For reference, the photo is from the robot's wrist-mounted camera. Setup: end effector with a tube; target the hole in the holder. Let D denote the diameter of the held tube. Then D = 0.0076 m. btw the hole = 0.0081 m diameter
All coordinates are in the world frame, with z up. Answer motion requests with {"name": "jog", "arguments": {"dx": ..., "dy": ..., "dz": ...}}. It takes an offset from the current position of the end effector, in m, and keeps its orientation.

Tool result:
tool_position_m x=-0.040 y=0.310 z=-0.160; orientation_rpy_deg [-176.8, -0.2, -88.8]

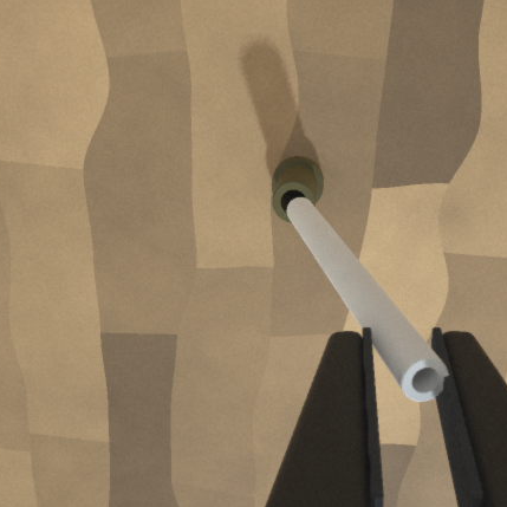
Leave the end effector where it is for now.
{"name": "jog", "arguments": {"dx": 0.000, "dy": 0.000, "dz": 0.000}}
